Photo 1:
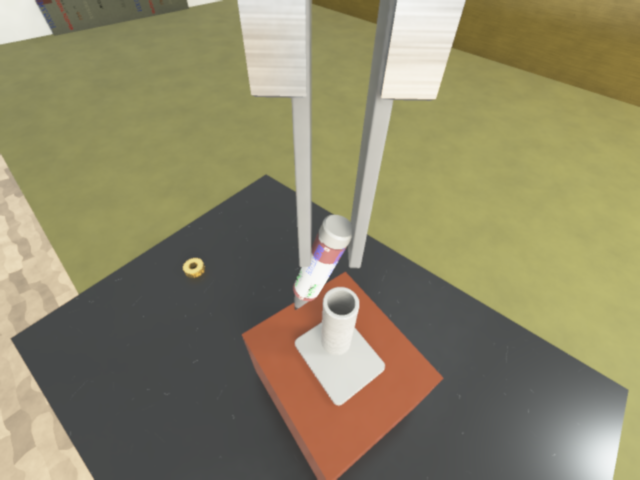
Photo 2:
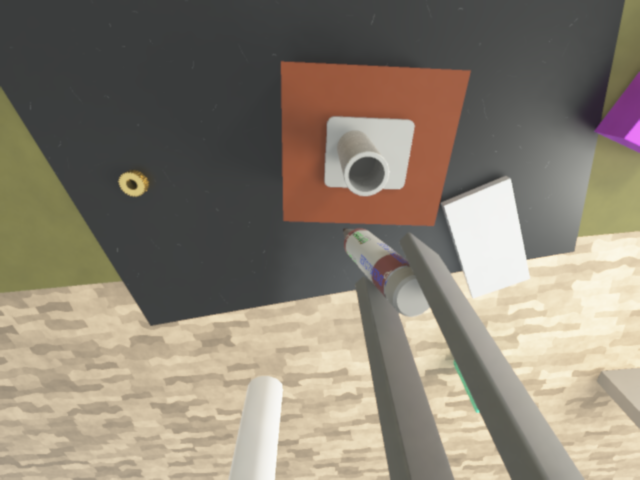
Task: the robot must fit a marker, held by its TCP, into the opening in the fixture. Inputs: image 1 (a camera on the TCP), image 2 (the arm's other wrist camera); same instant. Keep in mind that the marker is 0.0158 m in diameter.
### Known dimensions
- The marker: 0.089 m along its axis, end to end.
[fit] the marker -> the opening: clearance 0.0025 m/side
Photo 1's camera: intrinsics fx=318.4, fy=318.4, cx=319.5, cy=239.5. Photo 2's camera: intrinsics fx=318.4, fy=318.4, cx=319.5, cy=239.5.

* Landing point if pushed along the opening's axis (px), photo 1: (295, 314)

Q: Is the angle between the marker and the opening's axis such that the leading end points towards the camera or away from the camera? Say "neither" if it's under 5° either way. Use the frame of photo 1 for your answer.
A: neither

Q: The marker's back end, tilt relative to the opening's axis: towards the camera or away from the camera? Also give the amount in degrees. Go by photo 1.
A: 1° towards
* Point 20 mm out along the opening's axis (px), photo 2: (372, 186)

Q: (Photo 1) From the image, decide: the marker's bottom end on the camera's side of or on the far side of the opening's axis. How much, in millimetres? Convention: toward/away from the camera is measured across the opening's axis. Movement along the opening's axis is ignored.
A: 10.7 mm to the camera's side

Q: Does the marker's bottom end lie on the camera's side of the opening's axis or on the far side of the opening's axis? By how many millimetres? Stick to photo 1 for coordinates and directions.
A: 10.7 mm to the camera's side
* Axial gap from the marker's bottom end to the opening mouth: 7.3 mm
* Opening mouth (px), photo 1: (341, 302)

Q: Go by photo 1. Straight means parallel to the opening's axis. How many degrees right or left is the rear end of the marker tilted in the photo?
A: 16° right.

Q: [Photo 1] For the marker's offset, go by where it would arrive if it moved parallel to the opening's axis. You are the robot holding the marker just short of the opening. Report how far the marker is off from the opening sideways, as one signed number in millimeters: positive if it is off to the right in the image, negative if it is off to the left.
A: -31.8 mm

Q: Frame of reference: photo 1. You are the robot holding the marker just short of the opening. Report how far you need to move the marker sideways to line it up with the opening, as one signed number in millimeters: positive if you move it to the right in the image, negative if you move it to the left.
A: +31.8 mm
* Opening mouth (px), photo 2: (366, 174)
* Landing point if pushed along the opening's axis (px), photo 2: (343, 224)
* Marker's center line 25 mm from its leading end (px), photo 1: (304, 291)
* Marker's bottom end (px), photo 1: (295, 309)
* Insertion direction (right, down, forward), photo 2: [-0.01, -0.48, 0.88]
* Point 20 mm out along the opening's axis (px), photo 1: (343, 287)
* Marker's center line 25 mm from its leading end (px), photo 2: (357, 241)
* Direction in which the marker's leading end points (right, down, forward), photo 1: [-0.29, 0.60, 0.74]
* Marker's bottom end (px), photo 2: (344, 229)
